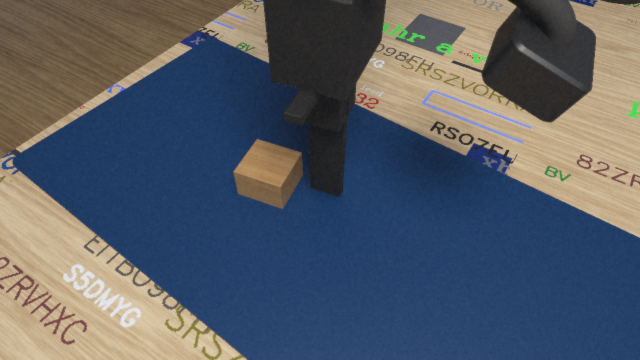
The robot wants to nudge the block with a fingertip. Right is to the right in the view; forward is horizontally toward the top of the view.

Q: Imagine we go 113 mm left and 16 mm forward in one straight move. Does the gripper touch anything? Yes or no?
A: Yes
